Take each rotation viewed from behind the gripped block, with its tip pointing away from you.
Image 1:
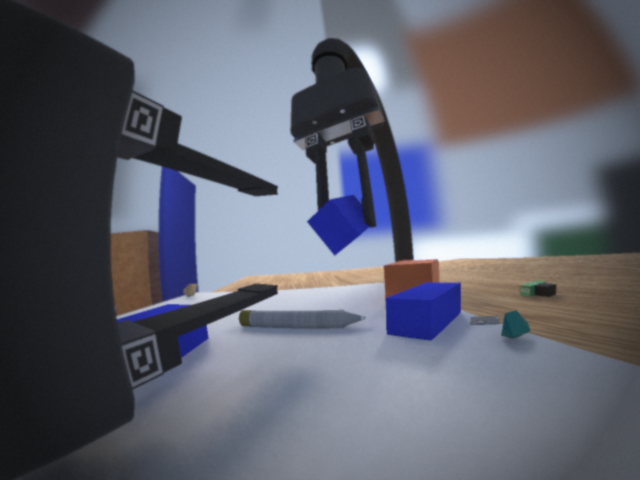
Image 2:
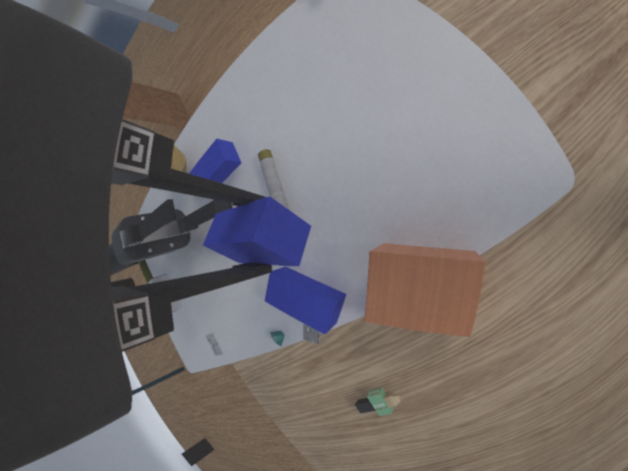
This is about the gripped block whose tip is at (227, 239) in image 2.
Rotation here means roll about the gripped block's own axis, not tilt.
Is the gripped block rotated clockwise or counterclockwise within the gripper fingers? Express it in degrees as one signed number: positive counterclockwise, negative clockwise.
-26
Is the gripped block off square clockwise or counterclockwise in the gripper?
clockwise
